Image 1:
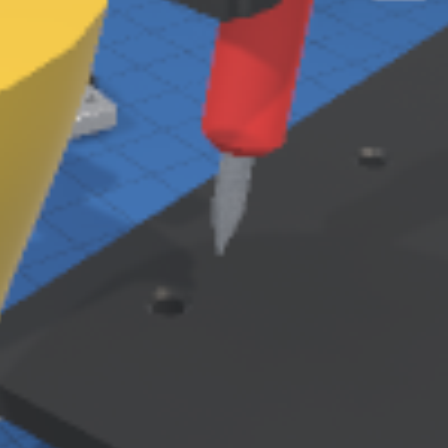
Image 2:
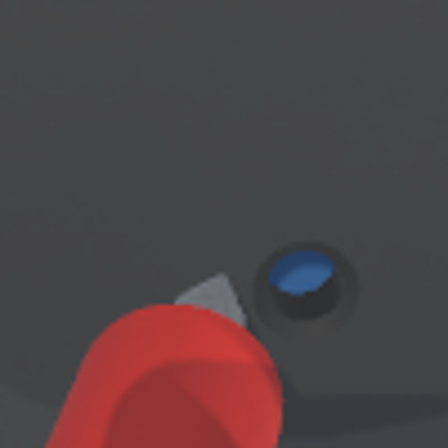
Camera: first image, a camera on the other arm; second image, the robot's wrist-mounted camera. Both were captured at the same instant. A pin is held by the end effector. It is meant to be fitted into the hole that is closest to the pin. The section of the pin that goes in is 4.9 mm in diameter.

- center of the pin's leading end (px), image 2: [221, 279]
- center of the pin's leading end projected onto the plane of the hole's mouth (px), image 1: [216, 297]
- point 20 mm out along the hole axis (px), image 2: [332, 407]
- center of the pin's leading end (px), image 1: [219, 253]
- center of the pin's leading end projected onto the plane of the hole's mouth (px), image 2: [214, 235]
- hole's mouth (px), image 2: [306, 291]
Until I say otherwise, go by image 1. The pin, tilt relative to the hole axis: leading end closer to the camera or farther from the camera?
closer
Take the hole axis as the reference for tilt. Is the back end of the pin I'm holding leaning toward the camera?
No.
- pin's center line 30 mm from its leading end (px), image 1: [254, 70]
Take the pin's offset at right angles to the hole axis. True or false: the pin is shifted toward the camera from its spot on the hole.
False
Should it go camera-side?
Yes.
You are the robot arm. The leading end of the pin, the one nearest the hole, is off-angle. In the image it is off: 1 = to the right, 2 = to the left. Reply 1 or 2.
2
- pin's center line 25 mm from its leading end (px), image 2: [168, 434]
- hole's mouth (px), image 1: [169, 301]
